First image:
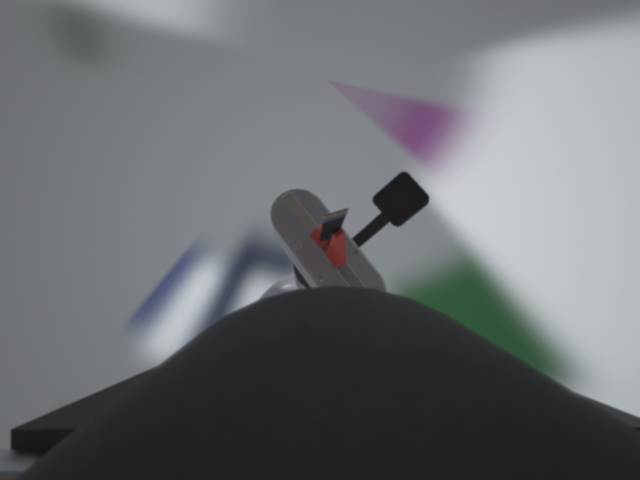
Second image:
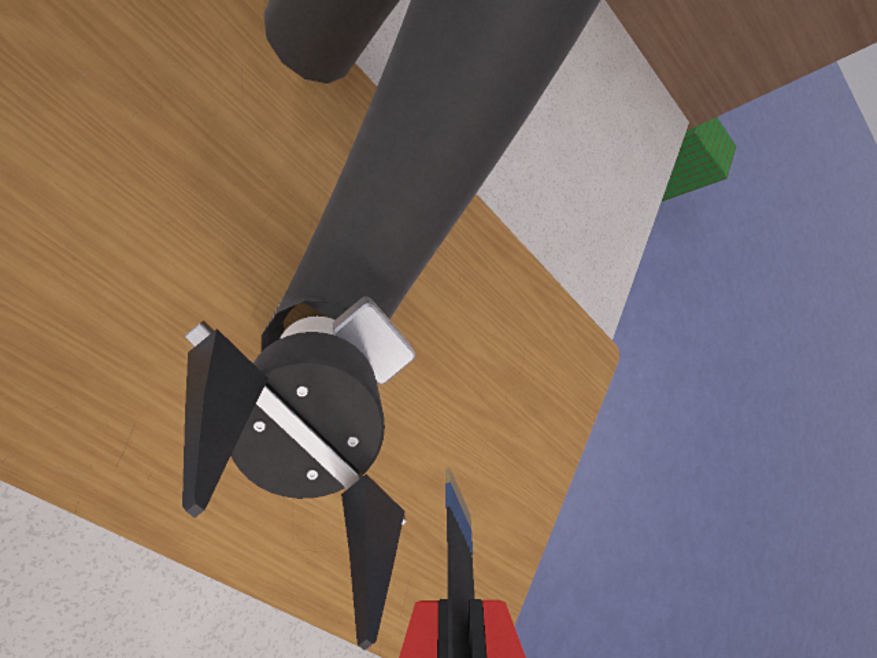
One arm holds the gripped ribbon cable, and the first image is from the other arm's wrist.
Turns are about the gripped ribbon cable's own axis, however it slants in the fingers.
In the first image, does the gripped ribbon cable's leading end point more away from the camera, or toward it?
toward
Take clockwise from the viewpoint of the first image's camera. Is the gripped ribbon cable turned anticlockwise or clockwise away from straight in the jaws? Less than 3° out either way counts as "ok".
clockwise
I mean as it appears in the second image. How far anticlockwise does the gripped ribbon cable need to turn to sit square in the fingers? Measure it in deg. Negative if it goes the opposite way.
-18
